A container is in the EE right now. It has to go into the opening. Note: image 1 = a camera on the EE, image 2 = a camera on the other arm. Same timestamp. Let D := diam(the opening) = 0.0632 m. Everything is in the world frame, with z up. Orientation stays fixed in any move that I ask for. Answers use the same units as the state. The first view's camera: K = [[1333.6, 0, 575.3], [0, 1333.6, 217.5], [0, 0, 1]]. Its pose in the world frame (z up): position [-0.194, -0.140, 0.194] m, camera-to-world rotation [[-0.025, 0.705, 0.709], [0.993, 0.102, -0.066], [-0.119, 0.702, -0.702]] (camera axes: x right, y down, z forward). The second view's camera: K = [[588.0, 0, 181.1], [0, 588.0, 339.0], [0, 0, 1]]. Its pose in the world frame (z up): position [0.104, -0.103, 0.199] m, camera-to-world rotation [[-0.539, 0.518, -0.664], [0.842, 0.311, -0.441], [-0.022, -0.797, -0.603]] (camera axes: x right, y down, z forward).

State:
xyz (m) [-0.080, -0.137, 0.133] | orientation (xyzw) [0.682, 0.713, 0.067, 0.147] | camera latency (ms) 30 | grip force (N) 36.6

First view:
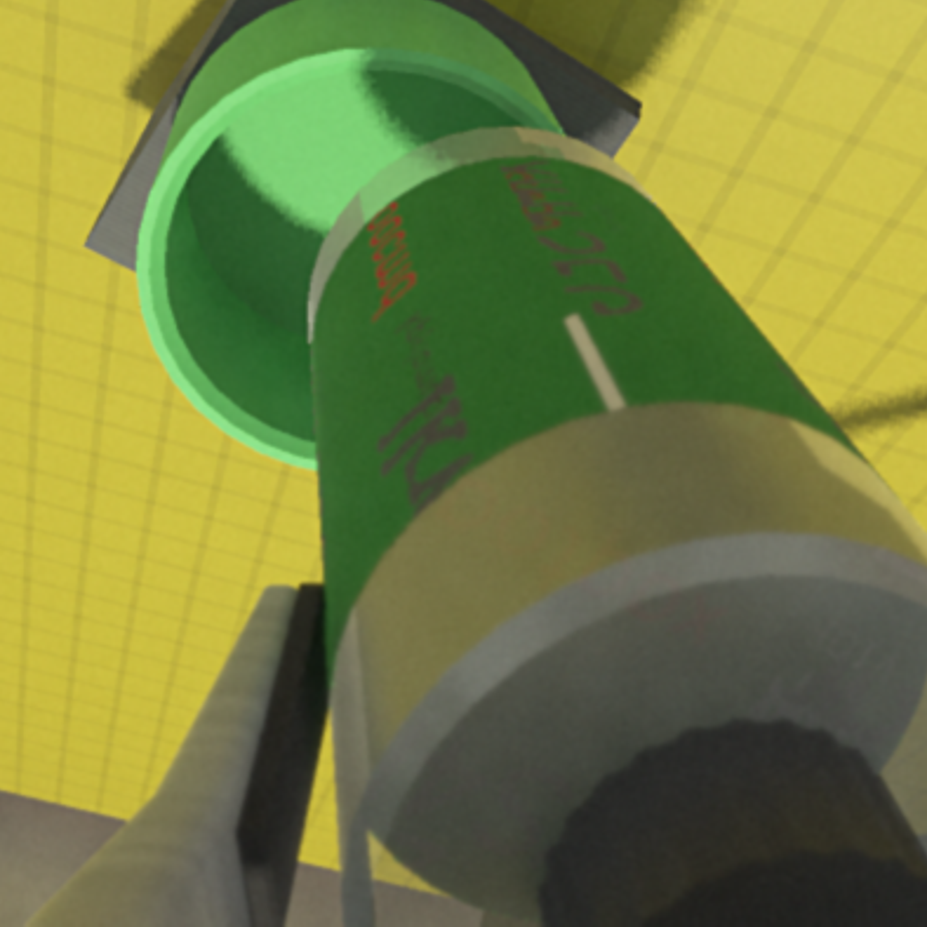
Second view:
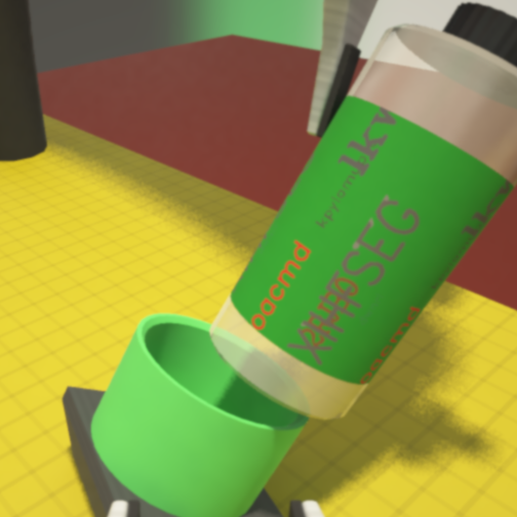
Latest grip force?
36.6 N
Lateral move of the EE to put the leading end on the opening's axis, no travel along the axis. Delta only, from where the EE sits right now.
[-0.002, -0.016, 0.004]
